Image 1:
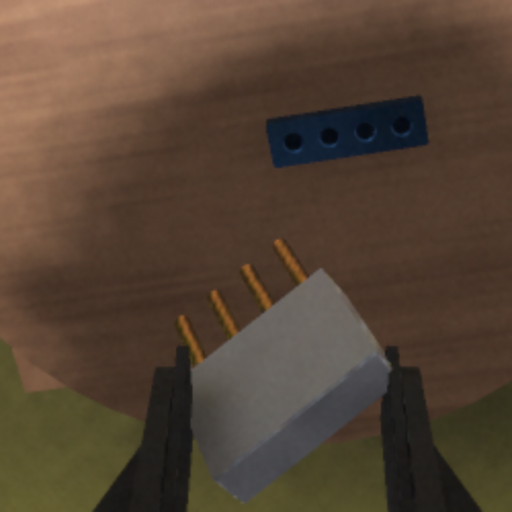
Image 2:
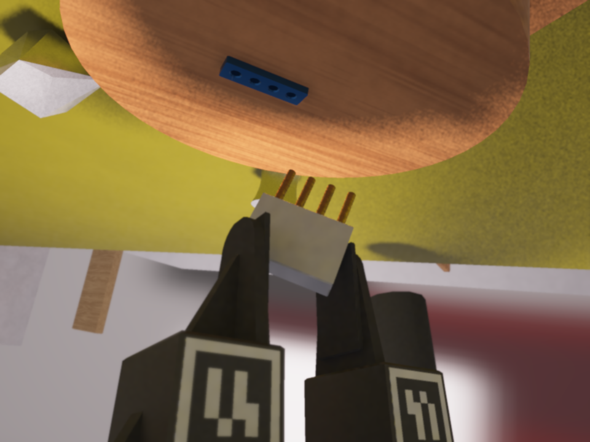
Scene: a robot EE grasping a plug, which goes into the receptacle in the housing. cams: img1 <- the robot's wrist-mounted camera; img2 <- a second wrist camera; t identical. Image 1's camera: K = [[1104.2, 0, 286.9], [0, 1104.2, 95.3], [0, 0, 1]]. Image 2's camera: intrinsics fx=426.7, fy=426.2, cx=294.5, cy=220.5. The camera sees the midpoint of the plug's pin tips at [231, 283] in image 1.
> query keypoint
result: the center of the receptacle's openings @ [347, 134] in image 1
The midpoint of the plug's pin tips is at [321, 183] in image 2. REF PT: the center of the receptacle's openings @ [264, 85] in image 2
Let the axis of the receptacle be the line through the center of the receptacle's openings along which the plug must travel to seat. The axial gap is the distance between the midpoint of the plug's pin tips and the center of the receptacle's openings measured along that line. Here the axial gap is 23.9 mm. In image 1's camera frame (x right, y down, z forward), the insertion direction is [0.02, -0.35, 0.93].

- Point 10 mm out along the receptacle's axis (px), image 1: [349, 164]
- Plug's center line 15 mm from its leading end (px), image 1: [273, 363]
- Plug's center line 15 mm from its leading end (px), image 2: [299, 231]
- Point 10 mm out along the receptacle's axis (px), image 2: [257, 120]
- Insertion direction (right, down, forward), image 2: [0.14, -0.96, 0.26]
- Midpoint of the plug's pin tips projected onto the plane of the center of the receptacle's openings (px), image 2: [333, 95]
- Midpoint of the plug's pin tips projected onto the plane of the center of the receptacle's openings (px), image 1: [243, 197]
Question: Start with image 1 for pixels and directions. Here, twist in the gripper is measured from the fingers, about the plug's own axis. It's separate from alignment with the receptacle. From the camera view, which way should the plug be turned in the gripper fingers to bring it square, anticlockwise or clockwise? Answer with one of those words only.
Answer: clockwise
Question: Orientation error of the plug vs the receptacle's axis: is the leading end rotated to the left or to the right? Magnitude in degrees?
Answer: 23 degrees left
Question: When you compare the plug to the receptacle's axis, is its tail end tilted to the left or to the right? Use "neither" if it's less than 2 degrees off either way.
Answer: Right
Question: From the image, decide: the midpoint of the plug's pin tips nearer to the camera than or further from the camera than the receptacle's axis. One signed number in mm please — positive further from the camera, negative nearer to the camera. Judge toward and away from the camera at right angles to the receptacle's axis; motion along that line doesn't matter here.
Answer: 10.4
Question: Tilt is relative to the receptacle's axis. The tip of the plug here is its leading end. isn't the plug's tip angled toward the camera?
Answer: yes
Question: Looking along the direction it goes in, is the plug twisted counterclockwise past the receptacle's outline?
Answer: Yes.
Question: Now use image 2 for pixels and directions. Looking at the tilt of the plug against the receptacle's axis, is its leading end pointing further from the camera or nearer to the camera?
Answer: Further
